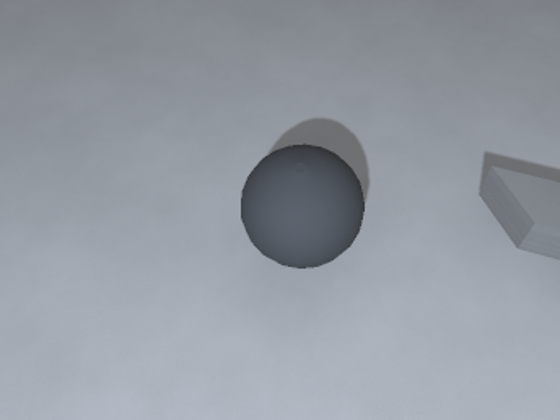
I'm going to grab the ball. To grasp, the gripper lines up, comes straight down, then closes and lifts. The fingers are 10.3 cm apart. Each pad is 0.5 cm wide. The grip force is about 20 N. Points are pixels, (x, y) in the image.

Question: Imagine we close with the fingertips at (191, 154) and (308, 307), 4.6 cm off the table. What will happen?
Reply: The fingers miss it, and close on air.
